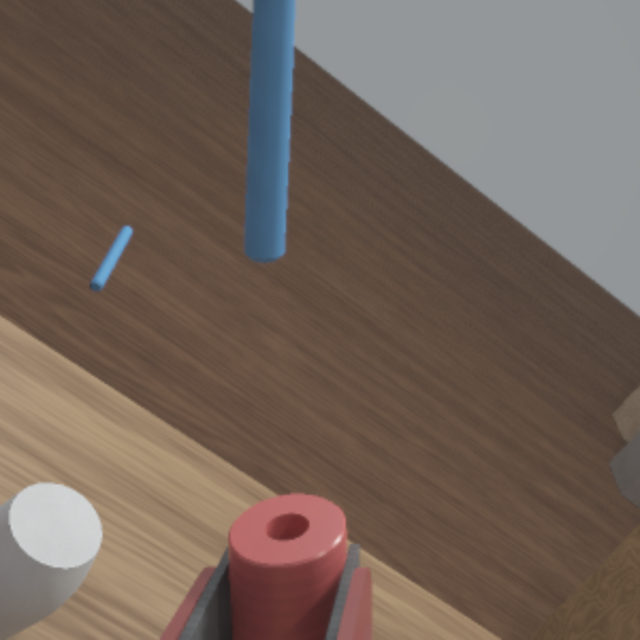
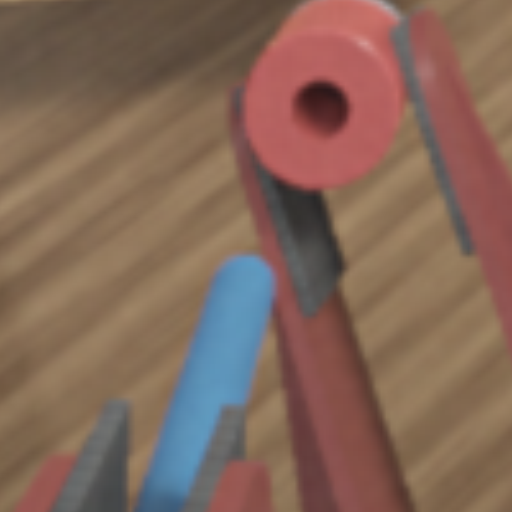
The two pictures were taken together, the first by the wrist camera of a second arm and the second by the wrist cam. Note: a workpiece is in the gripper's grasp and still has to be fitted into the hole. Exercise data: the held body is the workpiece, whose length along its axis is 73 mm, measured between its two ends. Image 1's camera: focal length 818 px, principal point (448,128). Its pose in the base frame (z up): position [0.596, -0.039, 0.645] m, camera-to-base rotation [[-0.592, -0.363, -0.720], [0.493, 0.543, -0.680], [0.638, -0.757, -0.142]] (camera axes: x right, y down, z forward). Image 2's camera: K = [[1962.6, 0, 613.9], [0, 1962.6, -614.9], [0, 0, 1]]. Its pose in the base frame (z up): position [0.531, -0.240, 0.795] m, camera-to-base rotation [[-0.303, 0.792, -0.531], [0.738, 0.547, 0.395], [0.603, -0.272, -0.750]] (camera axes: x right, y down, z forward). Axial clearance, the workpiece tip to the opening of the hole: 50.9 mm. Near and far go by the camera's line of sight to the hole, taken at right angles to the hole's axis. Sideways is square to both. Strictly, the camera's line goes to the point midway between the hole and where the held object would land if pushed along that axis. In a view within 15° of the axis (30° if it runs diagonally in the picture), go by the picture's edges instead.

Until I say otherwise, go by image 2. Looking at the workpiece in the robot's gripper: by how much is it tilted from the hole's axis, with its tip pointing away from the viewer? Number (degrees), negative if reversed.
3

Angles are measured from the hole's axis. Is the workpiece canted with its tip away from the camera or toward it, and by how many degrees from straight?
Tip away from the camera, 3°

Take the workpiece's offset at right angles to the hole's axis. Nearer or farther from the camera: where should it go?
nearer

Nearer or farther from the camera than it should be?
farther

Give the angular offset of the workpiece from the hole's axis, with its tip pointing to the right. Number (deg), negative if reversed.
-4
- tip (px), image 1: (263,258)
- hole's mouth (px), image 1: (287,526)
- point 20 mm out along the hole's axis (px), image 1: (283,422)
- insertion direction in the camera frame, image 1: [0.00, 0.99, 0.14]
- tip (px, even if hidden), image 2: (244,284)
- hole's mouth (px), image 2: (320,109)
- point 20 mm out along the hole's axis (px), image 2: (295,156)
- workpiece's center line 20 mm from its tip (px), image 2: (221,359)
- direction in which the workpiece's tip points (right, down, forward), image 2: [-0.08, 0.09, 0.99]
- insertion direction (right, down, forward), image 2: [0.00, 0.08, 1.00]
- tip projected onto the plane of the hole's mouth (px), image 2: (318,139)
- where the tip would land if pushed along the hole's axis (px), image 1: (274,539)
